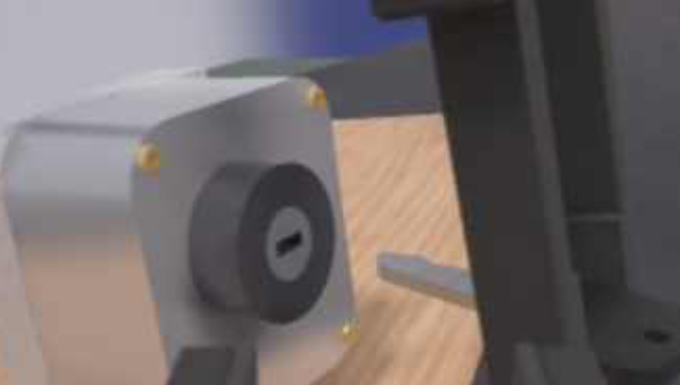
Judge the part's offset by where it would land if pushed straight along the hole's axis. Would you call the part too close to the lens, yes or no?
Yes

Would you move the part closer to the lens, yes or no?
No

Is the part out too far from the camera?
No

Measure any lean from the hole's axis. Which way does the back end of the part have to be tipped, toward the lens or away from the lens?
Away from the lens

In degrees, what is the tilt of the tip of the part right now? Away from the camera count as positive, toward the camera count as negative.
+4.2°

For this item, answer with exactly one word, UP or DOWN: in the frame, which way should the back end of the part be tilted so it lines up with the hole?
UP

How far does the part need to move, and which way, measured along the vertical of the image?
1 mm toward the top

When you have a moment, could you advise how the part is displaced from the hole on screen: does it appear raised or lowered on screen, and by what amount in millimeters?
Lowered, 1 mm
